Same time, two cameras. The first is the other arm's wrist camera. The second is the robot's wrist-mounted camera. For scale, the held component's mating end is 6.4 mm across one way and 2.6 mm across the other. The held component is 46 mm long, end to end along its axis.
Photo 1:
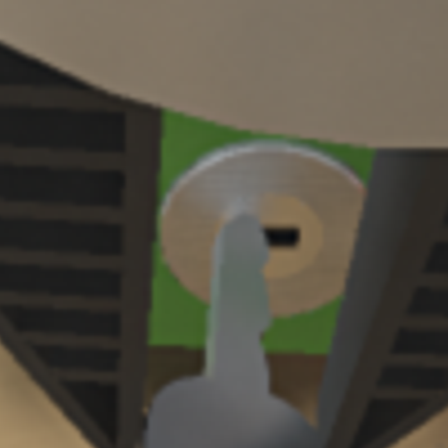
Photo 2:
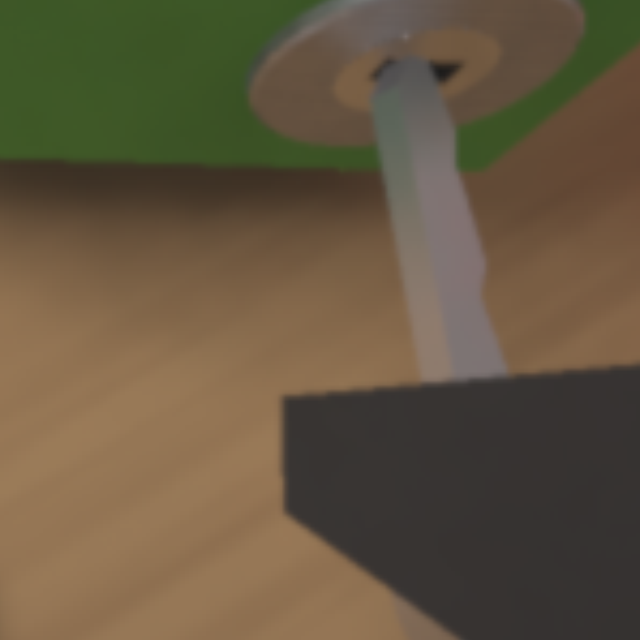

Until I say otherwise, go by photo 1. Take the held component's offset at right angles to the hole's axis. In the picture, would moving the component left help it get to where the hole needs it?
No
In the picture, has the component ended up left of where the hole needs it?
Yes
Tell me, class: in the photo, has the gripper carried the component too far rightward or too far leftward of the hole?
It has carried it too far leftward.
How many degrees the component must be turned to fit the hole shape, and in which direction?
18° counterclockwise
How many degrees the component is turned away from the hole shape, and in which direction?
18° clockwise
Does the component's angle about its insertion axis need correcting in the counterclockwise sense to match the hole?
Yes.
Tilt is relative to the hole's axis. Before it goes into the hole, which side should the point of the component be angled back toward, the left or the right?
It should be angled back toward the left.
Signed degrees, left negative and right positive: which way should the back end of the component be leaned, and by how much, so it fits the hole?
+2°
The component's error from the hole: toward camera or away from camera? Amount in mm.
Toward camera, 2.7 mm.
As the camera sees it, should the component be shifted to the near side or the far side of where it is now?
the far side
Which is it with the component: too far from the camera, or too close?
Too close to the camera, 2.7 mm.
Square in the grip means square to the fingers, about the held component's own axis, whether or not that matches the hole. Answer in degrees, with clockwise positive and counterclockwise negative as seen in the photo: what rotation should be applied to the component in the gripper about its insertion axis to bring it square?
-18°
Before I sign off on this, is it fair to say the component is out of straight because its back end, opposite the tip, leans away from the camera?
Yes
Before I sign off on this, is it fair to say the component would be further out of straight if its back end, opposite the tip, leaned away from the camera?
Yes
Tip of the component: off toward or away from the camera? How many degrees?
Toward, 4°
